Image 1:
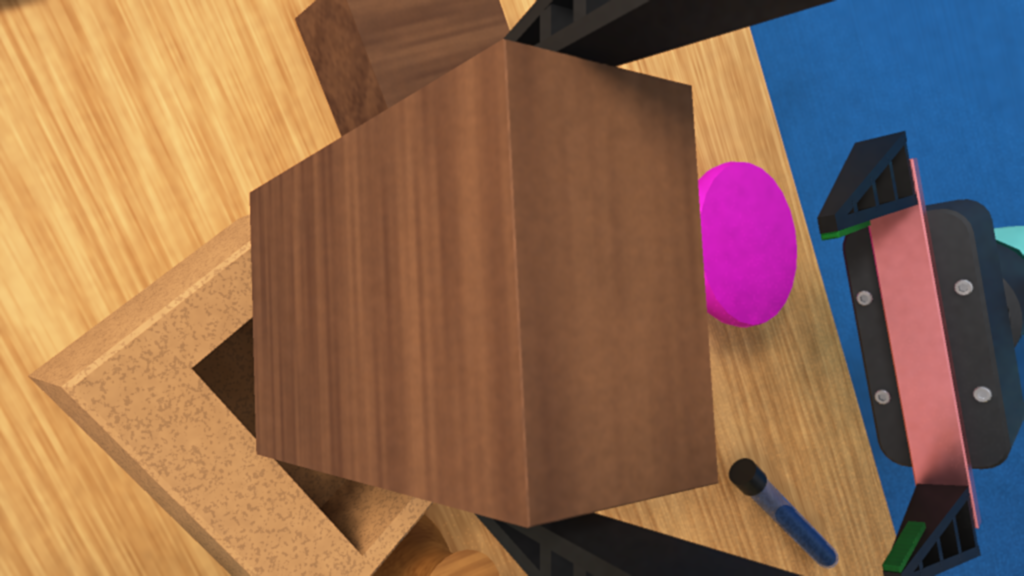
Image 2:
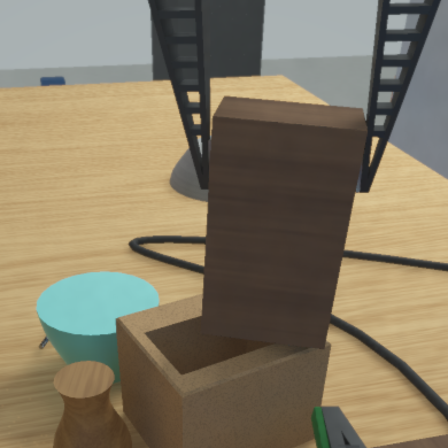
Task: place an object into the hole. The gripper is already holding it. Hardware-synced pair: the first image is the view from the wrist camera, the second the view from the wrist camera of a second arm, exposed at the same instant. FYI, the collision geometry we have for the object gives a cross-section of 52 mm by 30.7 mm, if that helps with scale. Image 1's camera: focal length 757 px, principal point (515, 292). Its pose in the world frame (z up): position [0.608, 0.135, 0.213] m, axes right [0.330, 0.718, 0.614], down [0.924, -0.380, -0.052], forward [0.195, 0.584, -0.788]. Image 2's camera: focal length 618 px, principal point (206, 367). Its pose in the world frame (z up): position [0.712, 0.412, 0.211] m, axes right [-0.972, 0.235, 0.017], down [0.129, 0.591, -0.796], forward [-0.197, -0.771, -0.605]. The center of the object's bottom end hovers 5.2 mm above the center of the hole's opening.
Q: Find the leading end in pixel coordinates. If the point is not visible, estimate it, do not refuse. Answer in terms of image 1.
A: (326, 320)
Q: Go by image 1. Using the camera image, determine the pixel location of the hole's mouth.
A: (341, 409)
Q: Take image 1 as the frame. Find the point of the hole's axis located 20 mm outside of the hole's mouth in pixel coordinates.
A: (385, 415)
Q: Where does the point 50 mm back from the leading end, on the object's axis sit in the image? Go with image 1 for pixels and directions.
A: (450, 303)
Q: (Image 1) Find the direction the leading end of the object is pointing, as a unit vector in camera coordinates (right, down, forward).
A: [-0.59, 0.08, 0.80]
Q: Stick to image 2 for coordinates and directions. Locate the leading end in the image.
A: (264, 322)
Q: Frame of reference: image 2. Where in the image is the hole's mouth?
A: (218, 335)
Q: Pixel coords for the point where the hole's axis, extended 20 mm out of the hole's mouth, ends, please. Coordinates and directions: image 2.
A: (220, 295)
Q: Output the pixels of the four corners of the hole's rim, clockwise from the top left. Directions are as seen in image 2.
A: (143, 332), (249, 301), (293, 337), (181, 375)
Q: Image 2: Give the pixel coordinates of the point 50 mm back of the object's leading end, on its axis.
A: (278, 214)
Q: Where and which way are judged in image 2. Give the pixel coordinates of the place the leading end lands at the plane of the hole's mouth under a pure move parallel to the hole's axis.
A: (263, 332)
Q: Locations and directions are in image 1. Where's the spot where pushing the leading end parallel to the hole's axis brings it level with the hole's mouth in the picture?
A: (316, 320)
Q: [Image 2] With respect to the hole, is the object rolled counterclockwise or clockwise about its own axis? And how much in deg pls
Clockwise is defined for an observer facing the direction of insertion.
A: clockwise, 39 degrees
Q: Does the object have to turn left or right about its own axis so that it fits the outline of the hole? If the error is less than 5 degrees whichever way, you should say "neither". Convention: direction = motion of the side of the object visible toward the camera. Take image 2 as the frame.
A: right
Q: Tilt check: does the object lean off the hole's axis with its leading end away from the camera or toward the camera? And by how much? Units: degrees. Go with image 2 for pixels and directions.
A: toward, 1 degree
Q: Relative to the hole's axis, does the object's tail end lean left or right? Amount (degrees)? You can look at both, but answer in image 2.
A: right, 2 degrees
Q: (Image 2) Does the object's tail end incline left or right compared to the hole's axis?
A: right
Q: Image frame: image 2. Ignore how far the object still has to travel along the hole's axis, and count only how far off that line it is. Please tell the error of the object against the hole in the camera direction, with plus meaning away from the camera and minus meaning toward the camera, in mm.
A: +4.0 mm
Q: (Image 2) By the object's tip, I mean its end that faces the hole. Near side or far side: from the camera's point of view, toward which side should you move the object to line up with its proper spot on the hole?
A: Near side
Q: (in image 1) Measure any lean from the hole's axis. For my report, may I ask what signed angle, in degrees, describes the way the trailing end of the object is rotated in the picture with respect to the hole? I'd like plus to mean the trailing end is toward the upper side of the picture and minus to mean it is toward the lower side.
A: +2°
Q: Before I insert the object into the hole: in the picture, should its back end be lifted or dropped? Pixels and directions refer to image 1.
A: Dropped
